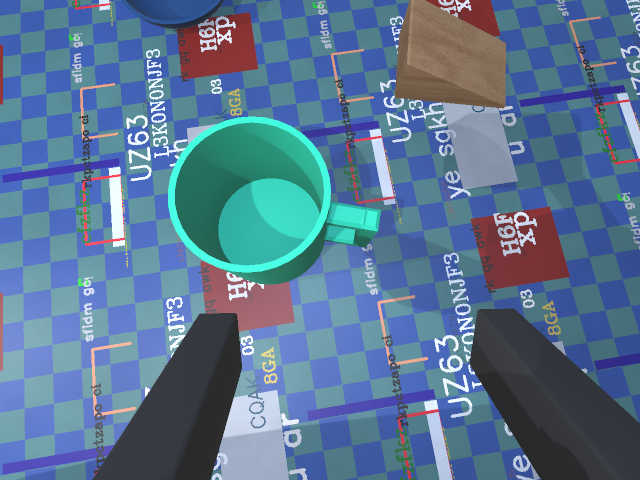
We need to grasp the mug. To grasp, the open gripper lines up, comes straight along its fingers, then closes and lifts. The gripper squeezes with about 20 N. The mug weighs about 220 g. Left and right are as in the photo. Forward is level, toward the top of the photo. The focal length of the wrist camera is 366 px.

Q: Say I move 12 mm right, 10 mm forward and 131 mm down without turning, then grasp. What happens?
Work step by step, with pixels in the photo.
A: Open fingertips: [304, 306] and [401, 304]
Their height above the table: 37 mm
Way in: clear.
Between the pads: nothing. They close 22 mm to the side of it.
Answer: The fingers miss it, and close on air.
